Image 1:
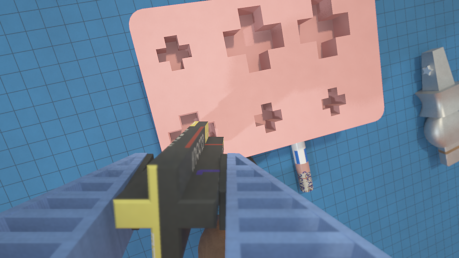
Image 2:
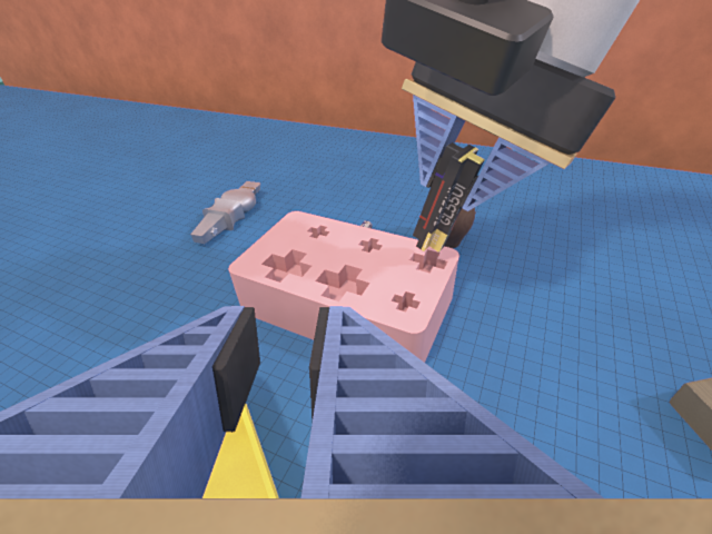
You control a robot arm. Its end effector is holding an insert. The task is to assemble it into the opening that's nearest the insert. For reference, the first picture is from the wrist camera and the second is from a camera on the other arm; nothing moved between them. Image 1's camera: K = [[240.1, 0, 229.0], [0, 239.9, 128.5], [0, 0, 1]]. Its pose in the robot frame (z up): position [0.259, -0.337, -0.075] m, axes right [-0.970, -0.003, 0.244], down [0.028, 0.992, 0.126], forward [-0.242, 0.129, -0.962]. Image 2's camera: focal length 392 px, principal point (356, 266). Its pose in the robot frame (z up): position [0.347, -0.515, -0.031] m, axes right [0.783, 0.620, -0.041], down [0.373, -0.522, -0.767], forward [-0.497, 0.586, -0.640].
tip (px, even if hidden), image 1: (202, 142)
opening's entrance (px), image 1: (193, 136)
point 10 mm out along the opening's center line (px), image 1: (195, 139)
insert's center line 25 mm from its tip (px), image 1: (195, 156)
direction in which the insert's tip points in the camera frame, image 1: [0.00, -0.16, 0.99]
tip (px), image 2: (427, 242)
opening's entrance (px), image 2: (428, 260)
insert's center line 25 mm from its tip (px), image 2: (439, 214)
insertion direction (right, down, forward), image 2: [0.04, 0.77, 0.64]
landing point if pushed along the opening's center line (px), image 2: (426, 257)
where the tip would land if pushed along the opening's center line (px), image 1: (198, 138)

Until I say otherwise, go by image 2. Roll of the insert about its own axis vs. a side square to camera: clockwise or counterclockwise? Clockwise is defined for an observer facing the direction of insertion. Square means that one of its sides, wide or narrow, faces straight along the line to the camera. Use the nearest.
clockwise

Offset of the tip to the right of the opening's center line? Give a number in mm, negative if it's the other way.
-1.8

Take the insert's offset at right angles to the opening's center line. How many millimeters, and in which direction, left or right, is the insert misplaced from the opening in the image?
1.8 mm, left

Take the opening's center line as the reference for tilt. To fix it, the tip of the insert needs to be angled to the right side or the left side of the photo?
It needs to be angled to the right side.

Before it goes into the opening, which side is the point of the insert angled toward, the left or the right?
It's angled toward the left.

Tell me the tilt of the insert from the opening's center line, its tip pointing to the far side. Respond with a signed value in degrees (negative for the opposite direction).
5

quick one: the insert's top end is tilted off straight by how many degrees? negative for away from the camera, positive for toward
+5°

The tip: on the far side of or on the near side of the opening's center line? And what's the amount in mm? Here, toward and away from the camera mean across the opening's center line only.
2.3 mm to the far side

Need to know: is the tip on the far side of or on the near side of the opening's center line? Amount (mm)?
2.3 mm to the far side

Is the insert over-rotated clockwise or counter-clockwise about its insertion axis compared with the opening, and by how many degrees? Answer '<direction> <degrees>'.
clockwise 12
